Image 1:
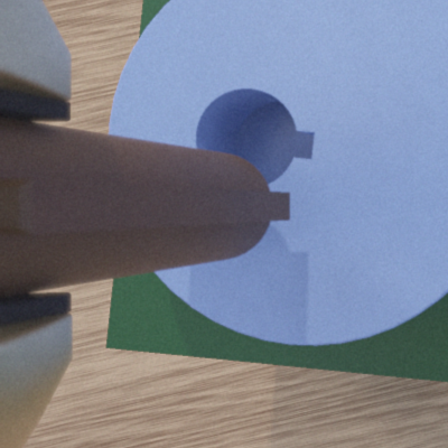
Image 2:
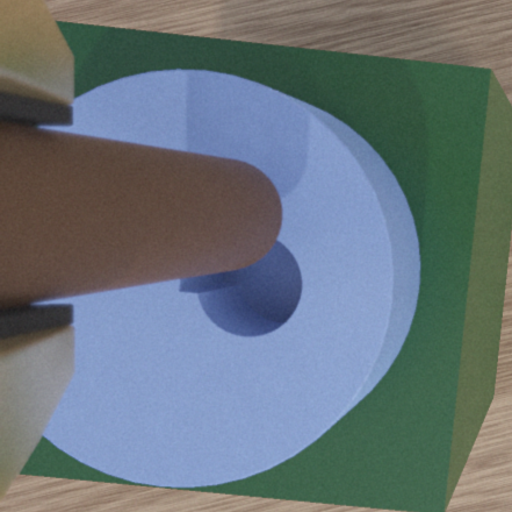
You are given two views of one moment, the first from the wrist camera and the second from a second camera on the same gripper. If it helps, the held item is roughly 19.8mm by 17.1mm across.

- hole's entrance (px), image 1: (246, 138)
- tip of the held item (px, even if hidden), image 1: (220, 206)
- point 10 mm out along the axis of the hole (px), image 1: (223, 133)
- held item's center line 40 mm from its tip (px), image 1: (75, 206)
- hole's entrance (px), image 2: (249, 284)
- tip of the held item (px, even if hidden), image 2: (228, 214)
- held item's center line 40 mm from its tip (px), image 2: (78, 214)
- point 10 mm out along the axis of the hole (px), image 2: (225, 290)
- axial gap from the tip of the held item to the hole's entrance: 10.1 mm
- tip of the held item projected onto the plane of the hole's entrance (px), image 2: (252, 214)
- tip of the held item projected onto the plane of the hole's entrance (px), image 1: (243, 206)

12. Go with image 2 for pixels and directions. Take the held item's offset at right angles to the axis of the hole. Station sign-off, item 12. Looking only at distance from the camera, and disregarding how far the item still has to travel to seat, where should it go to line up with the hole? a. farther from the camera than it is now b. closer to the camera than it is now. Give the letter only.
a

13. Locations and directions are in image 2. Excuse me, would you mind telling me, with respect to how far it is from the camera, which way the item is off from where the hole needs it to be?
Too near the camera

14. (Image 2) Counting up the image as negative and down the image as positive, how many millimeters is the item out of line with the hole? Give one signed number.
-11.5 mm

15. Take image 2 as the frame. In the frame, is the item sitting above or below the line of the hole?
Above

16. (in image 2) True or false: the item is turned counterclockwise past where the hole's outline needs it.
True

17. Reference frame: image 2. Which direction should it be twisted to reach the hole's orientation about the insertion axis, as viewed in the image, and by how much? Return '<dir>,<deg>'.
clockwise,6
